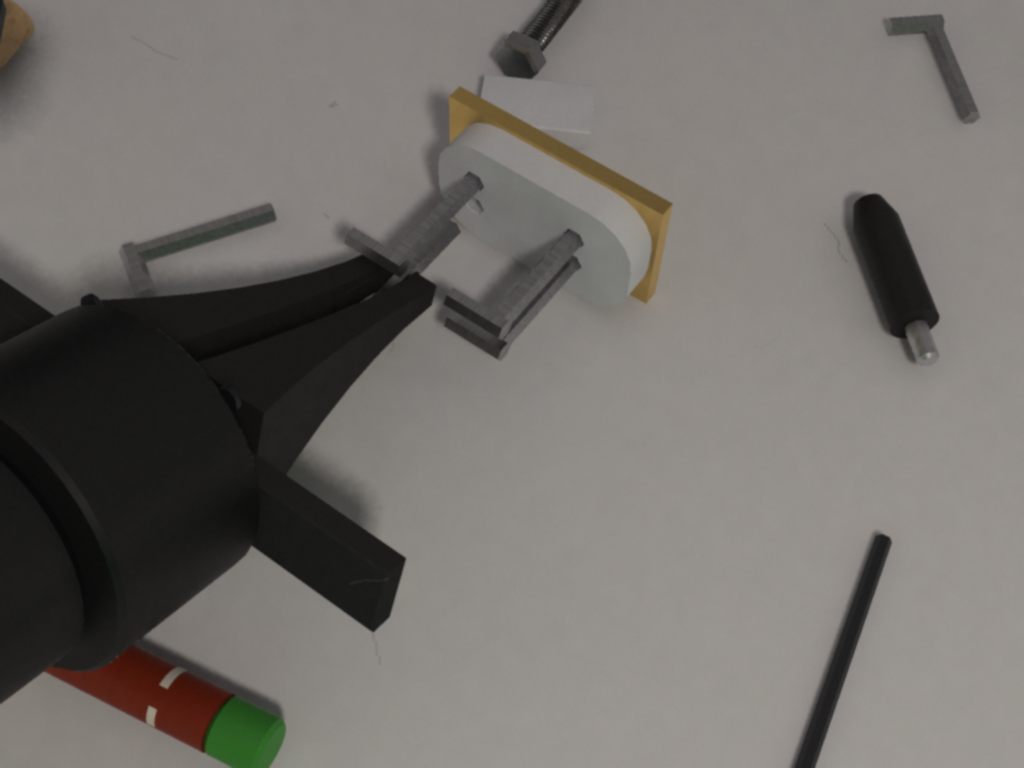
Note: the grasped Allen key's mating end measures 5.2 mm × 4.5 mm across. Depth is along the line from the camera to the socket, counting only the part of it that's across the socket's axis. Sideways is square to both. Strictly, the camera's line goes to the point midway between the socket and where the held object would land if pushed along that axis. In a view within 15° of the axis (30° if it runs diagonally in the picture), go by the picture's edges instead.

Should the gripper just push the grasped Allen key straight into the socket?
Yes. It's lined up and straight, so slide it straight in.
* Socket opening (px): x=473, y=205
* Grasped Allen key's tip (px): x=453, y=226
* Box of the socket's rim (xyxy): [465, 196, 482, 213]
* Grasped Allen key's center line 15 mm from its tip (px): x=415, y=265
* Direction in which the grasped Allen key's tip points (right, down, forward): [0.58, -0.68, 0.45]
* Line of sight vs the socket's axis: 59°
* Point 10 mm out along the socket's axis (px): x=449, y=230
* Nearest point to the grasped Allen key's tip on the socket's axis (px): x=453, y=226
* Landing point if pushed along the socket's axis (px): x=473, y=205
